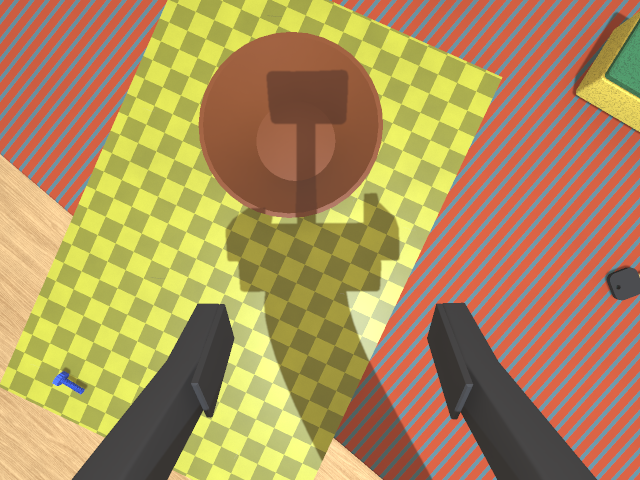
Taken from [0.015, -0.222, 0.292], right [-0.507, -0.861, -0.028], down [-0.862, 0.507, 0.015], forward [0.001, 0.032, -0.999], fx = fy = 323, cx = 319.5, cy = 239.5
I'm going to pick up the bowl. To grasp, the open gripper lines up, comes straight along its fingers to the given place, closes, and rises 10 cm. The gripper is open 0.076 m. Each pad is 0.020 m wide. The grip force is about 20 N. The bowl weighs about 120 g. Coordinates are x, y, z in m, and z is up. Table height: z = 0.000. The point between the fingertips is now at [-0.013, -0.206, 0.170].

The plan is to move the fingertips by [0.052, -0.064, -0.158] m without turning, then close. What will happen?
A finger hits the bowl on the way in.

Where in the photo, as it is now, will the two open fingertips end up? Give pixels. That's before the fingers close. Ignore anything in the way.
[318, 184] and [407, 183]
